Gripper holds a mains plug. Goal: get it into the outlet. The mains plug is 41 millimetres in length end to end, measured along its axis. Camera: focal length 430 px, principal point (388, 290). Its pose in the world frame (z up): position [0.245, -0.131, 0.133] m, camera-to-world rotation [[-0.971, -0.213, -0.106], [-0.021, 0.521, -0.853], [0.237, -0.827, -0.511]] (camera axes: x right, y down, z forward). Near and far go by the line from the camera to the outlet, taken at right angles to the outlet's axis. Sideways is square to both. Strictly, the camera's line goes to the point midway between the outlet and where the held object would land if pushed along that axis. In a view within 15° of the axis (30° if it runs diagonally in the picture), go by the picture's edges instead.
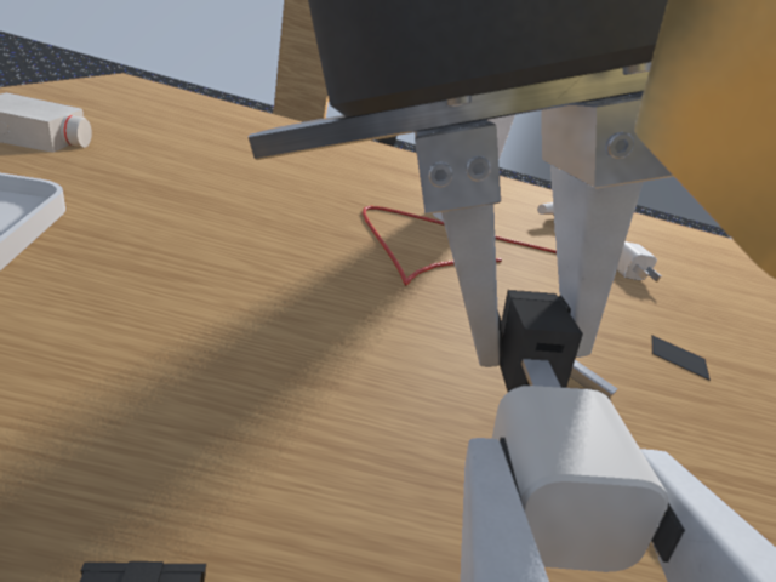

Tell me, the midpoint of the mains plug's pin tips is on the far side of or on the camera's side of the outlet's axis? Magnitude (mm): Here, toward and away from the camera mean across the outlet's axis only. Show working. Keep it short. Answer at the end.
Tip at (529, 381), outlet at (544, 367)
Gap along the axis ≈ 7.5 mm
Pushed straight in, it lands at (523, 364)
Its miss has a component of 9.2 px towards the camera
Scale that way ≈ 2.97 px/mm
Offset = 9.2 / 2.97 = 3.1 mm
Answer: camera's side, 3.1 mm
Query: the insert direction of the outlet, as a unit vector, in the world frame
[-0.06, -0.99, -0.09]
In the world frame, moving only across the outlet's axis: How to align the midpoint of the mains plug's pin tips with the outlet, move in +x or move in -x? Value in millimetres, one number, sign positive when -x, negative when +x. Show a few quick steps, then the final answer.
Move right ≈ 5.0 mm, along [-0.76, -0.01, 0.65]
Move away from the camera ≈ 3.1 mm, along [-0.64, 0.10, -0.76]
x: 5.0 × -0.76 + 3.1 × -0.64 = -5.8 mm
Answer: 5.8
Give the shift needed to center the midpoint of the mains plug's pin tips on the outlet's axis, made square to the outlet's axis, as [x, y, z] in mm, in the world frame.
[-5.8, 0.2, 0.9]
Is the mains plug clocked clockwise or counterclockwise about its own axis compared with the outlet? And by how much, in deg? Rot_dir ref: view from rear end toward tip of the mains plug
counterclockwise, 1°
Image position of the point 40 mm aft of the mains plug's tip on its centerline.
(585, 524)
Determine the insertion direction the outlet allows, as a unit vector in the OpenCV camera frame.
[0.05, -0.44, 0.90]
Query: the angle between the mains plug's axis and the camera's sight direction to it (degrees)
40°
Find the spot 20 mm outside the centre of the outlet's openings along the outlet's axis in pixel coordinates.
(567, 418)
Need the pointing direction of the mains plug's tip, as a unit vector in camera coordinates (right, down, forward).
[0.05, -0.44, 0.90]
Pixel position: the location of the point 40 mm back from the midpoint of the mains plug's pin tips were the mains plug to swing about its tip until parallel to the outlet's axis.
(585, 524)
